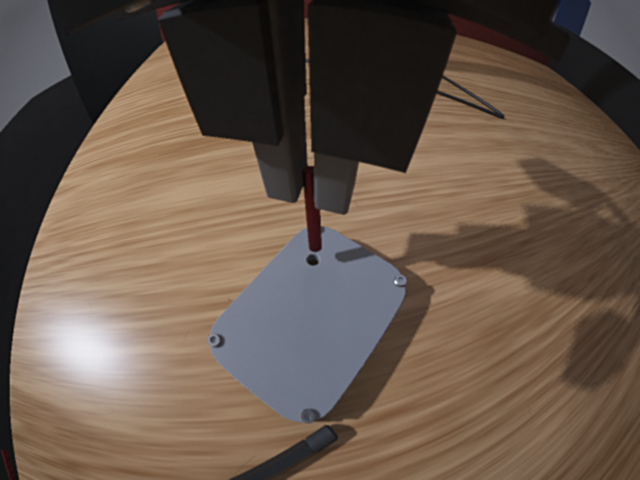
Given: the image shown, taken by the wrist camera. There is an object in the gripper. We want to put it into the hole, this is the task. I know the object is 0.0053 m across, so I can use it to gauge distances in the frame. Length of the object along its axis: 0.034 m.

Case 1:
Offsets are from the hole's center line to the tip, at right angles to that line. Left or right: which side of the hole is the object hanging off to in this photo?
right
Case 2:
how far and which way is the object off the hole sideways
0.7 mm right
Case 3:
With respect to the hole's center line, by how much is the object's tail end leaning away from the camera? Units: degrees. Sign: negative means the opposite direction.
14
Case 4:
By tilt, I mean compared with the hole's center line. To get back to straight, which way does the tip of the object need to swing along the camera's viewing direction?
Away from the camera
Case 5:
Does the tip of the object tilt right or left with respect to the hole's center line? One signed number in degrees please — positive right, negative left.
5
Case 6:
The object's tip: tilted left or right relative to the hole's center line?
right
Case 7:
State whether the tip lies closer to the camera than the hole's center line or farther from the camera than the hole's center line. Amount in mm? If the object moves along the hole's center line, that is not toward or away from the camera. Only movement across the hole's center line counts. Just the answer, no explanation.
0.6 mm farther
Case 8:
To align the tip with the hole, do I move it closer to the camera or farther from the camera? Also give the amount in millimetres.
0.6 mm closer
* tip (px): (315, 247)
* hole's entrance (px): (313, 259)
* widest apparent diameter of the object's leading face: 13 px
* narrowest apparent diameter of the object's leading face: 9 px
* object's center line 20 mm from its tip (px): (312, 206)
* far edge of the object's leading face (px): (315, 242)
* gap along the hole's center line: 9.0 mm
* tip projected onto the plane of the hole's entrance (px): (314, 258)
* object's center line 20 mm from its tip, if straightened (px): (316, 216)
